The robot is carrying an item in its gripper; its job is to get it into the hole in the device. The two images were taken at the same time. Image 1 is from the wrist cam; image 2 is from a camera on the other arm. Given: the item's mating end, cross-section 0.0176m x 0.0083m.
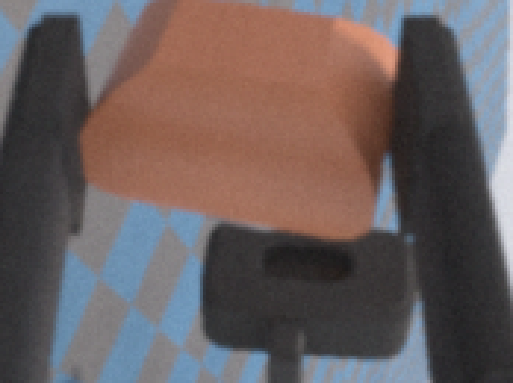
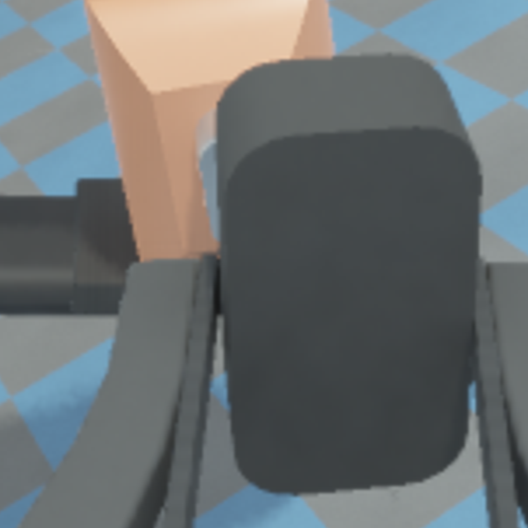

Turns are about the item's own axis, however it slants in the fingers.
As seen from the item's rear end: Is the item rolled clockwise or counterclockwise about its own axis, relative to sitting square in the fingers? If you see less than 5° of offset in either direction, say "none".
Clockwise
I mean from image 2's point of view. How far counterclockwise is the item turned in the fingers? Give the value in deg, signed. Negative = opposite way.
13
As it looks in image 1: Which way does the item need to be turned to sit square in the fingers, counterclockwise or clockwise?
Counterclockwise
